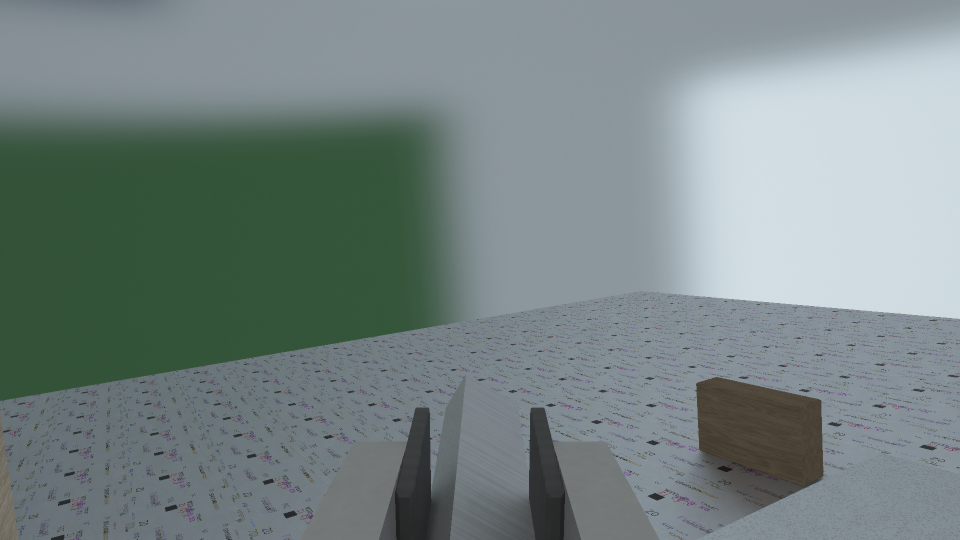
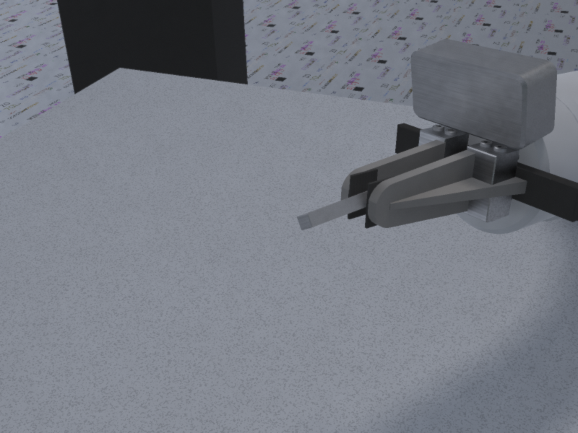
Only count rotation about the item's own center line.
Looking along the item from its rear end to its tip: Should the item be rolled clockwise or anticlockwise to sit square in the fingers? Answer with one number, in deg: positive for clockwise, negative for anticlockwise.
-30
